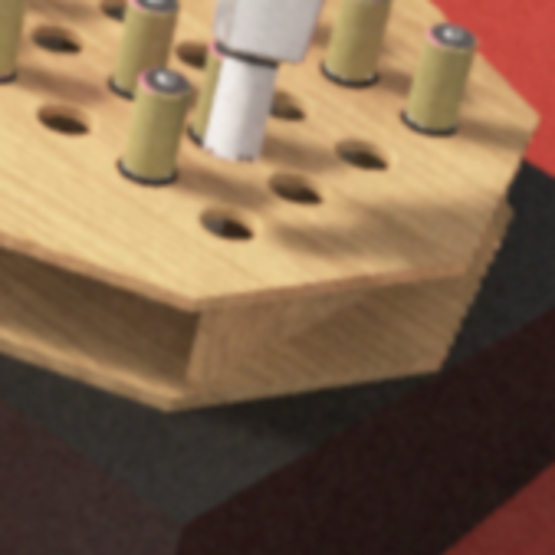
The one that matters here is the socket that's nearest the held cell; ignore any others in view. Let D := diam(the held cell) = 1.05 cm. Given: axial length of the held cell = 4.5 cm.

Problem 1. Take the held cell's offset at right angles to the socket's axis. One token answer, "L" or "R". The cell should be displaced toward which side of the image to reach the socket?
R
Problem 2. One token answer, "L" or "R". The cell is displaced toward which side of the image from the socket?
L
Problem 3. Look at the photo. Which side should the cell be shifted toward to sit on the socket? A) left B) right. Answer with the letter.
B
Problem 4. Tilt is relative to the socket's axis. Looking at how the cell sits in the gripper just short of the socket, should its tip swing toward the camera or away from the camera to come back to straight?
Its tip should swing 24.7° away from the camera.
